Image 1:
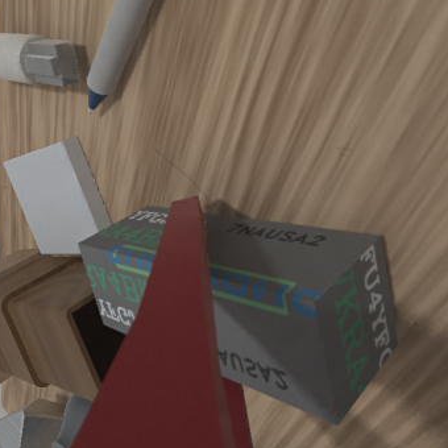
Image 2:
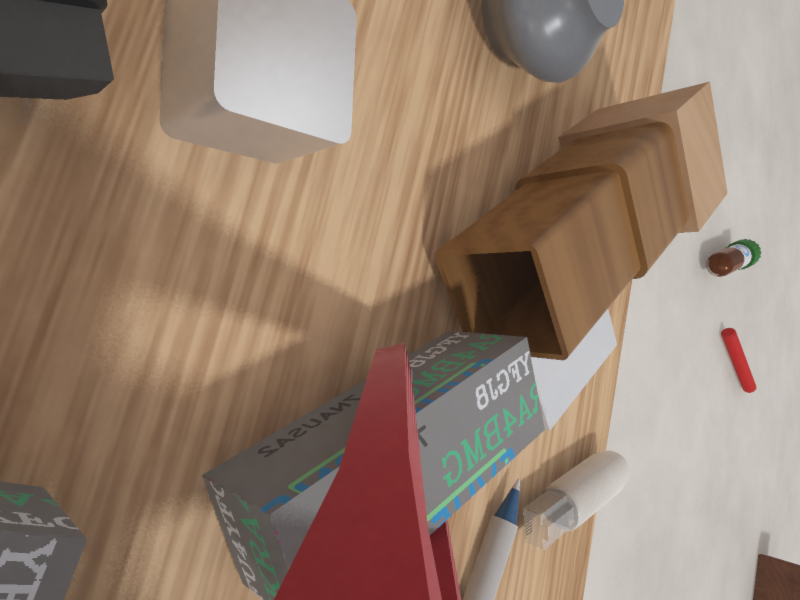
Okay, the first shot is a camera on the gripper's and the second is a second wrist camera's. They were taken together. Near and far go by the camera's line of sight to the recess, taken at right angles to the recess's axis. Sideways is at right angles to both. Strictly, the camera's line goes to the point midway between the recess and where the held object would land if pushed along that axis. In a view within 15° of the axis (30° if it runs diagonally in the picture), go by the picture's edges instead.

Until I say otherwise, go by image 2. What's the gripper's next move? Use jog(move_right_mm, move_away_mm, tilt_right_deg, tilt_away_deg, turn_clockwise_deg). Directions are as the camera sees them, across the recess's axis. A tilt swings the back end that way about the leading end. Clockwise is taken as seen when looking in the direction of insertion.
jog(-12.4, -15.5, 8, 7, 0)

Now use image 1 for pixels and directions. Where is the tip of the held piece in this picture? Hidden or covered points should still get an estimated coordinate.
[125, 262]

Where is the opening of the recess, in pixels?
[129, 330]

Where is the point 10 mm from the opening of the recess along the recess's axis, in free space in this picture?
[148, 333]

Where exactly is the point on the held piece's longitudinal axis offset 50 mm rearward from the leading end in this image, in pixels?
[264, 300]

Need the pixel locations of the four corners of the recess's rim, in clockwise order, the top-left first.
[71, 313], [146, 265], [179, 345], [109, 402]

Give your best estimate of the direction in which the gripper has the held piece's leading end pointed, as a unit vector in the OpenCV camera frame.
[-0.70, -0.01, 0.72]

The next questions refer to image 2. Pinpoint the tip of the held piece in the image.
[495, 377]

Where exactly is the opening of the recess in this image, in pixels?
[498, 303]

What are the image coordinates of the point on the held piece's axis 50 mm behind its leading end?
[350, 483]

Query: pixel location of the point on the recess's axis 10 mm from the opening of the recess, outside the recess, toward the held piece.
[475, 325]

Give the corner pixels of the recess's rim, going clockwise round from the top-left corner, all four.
[438, 256], [530, 250], [562, 355], [472, 346]

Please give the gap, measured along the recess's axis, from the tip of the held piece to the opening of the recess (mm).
5.3 mm

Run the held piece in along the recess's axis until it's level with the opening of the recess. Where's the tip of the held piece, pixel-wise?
[506, 366]

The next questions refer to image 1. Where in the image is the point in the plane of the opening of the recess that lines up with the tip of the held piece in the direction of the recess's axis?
[116, 263]

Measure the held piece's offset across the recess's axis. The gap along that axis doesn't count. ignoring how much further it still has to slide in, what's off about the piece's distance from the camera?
it's too close

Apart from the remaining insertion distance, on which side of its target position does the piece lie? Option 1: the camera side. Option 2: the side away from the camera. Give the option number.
1

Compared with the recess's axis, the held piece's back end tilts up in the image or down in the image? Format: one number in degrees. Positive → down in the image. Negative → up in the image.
9

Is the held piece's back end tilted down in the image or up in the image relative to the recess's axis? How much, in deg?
down, 9°
